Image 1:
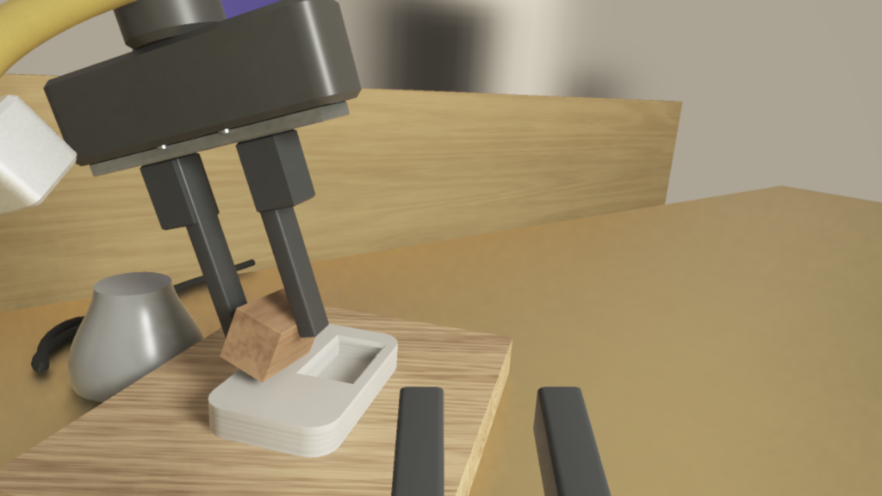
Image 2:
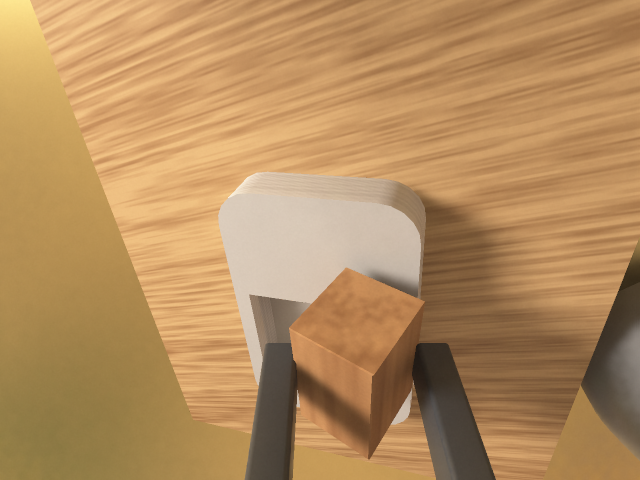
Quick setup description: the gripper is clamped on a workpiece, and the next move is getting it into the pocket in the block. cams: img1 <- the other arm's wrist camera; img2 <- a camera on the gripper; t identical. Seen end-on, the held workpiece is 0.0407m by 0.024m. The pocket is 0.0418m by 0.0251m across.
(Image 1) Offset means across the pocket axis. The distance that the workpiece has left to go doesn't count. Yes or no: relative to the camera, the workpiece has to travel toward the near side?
No
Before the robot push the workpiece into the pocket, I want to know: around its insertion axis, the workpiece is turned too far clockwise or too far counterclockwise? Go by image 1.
Too far clockwise
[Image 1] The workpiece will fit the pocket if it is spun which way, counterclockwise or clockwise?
counterclockwise
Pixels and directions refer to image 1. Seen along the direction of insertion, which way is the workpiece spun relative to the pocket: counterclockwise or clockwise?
It's spun clockwise.
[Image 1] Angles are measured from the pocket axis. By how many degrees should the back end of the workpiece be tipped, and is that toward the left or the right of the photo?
19°, toward the left.
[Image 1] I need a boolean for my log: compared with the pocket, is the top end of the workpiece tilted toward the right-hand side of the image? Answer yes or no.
yes
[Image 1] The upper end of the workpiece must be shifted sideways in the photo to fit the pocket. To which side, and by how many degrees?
Left, 19°
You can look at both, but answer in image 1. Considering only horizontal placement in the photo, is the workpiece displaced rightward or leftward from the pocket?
It's displaced leftward.
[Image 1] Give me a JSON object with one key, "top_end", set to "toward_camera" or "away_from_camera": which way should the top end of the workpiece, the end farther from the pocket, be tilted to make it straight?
{"top_end": "away_from_camera"}
